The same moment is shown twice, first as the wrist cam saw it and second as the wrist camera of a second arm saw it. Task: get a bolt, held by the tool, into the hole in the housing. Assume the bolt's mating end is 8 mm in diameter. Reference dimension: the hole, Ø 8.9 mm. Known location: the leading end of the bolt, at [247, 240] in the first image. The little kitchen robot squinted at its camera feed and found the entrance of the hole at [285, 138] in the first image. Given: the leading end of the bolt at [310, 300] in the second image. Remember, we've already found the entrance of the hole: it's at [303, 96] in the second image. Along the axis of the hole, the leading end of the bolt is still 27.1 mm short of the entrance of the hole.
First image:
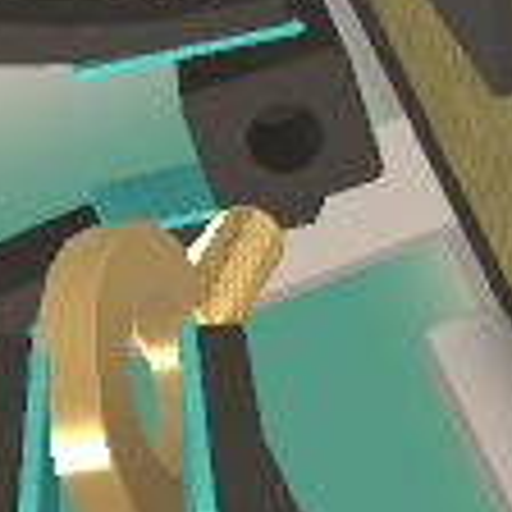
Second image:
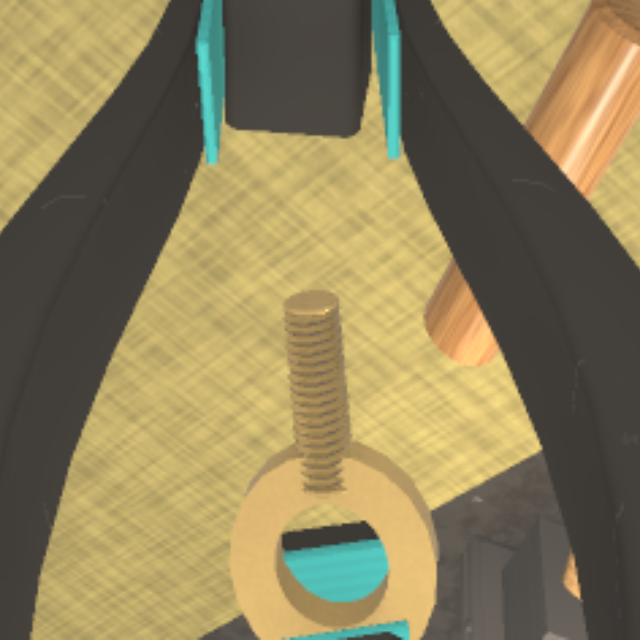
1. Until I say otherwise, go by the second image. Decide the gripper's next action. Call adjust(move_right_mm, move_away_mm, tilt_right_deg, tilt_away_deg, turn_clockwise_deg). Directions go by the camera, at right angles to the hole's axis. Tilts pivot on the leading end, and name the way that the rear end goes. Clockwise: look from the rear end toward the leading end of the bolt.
adjust(-0.8, 6.7, -5, 19, 0)
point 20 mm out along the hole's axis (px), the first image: [305, 208]
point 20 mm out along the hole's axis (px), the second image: [304, 224]
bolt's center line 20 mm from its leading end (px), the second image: [324, 454]
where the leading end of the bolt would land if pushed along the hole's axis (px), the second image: [309, 121]
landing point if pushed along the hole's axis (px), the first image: [227, 141]
